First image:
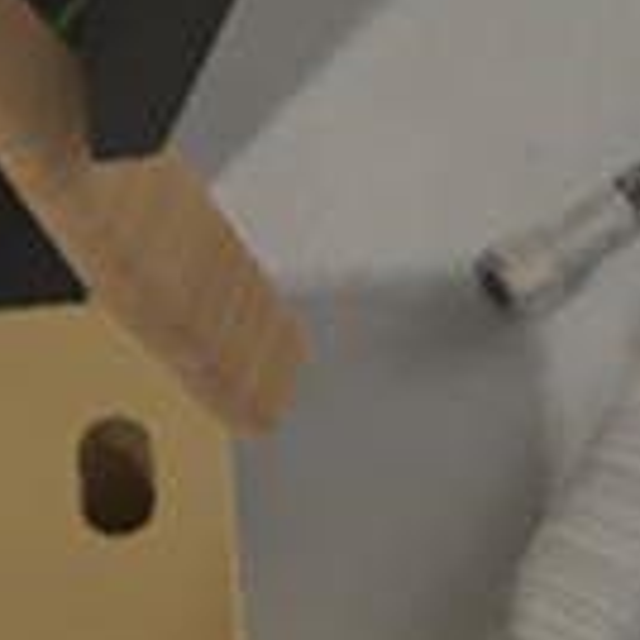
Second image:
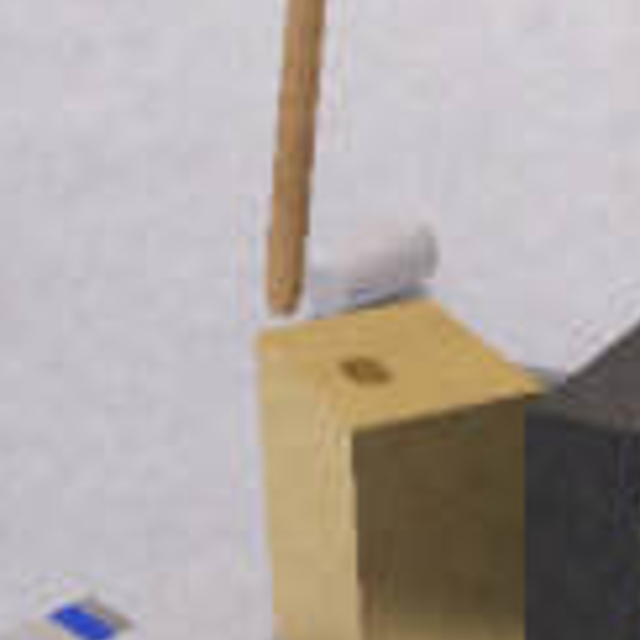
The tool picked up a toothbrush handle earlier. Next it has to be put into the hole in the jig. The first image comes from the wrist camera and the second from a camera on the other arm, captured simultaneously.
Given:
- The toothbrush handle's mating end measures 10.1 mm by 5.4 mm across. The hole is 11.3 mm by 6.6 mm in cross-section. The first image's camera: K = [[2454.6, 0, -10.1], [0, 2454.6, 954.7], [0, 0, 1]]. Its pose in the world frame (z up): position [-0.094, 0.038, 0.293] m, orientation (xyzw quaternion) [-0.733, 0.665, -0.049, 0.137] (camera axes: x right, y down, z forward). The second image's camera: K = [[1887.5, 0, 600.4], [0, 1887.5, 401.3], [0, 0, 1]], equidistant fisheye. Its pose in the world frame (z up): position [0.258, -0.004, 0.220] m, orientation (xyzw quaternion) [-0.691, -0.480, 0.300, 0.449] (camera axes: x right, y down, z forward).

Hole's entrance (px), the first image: (116, 476)
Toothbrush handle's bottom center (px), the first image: (273, 389)
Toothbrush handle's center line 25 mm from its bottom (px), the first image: (203, 305)
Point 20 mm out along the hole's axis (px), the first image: (100, 358)
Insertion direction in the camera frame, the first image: [0.11, 0.27, 0.96]
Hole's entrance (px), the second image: (365, 371)
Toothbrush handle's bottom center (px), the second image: (282, 316)
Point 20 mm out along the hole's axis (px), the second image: (361, 248)
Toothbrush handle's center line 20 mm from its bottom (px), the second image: (292, 182)
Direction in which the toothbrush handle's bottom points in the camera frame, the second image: [-0.08, 0.99, 0.12]
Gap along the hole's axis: 11.8 mm
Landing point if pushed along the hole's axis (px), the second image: (286, 389)
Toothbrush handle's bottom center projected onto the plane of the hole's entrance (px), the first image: (273, 457)
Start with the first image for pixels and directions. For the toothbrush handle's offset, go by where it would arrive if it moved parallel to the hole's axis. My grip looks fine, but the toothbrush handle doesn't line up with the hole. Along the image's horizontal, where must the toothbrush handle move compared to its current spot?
To the left of it.
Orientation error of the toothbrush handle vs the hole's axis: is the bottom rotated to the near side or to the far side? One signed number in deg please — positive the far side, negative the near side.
+13.8
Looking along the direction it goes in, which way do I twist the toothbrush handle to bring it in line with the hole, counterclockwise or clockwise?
Twist it 27.7° counterclockwise.
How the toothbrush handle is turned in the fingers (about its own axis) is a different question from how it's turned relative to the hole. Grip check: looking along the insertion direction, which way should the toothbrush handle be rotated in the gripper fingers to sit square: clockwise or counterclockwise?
Counterclockwise
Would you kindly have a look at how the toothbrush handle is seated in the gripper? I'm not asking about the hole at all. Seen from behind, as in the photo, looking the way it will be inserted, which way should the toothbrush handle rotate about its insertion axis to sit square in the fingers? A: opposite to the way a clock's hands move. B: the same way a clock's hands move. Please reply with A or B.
A
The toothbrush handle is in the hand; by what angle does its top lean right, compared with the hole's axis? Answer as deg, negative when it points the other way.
-12.3
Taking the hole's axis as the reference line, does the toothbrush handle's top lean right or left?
Left
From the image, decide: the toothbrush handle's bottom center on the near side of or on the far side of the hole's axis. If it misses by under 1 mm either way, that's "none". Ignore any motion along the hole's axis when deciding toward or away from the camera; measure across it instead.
none
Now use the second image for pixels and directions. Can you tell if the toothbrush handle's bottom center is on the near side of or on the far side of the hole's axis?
Near side
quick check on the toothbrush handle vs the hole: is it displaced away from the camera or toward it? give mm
toward the camera, 5.2 mm
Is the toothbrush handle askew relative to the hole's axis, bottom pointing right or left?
Left
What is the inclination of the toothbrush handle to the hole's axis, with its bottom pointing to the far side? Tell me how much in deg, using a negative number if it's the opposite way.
-17.2
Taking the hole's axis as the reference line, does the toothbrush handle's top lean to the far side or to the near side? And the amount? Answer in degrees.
17.2° to the far side
